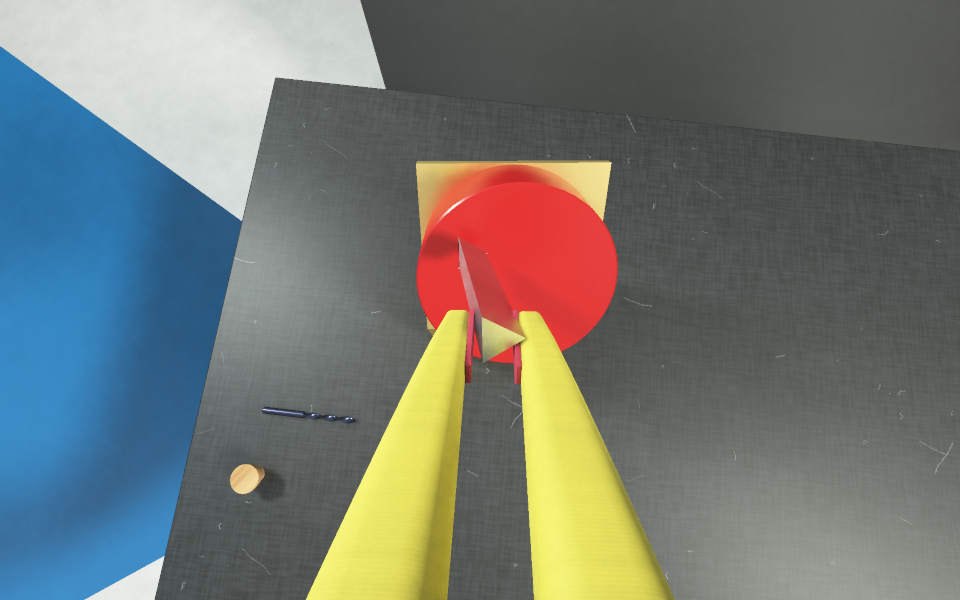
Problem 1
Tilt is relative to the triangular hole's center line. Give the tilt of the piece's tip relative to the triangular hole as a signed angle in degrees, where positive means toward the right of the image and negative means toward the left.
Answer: -5°
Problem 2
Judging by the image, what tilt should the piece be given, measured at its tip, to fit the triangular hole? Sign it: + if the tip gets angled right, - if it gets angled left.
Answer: 5°
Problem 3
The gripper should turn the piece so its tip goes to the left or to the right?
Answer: So the tip goes to the right.
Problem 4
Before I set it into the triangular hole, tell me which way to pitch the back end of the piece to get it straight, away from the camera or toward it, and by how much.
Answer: Away from the camera by 7°
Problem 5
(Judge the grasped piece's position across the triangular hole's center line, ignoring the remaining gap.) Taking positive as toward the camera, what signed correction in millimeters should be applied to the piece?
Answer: -4.3 mm
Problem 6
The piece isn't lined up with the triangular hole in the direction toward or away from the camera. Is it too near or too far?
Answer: Too near
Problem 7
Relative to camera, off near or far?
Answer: Near
